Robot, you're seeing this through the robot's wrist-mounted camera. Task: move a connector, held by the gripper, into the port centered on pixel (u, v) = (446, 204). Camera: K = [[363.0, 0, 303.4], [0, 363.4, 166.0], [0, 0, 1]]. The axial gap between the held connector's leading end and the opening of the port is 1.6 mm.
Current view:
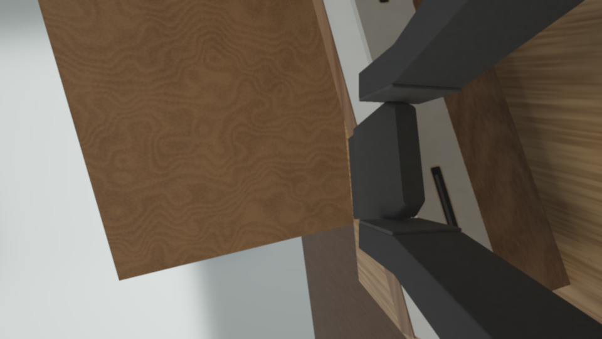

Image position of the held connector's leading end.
(355, 177)

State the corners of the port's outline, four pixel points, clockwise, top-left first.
(430, 167), (439, 165), (463, 242), (453, 245)

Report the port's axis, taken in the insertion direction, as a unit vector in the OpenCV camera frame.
[-0.20, 0.22, 0.95]

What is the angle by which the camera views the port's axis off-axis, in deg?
34°

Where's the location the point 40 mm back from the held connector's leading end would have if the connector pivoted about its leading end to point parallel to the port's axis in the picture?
(399, 153)

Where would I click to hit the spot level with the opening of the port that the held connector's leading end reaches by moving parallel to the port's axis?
(354, 178)

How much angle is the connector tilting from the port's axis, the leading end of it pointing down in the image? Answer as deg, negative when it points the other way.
-2

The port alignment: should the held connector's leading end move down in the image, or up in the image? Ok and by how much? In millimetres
Down, 23 mm

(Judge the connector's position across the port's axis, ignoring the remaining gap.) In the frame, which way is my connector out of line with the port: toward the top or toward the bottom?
top

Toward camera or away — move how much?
36 mm away from the camera.

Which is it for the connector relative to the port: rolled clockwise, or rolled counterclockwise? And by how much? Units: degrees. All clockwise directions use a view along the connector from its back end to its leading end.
Clockwise, 11°

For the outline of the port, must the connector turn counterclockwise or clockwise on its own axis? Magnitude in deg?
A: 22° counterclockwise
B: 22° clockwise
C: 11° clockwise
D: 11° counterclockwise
D
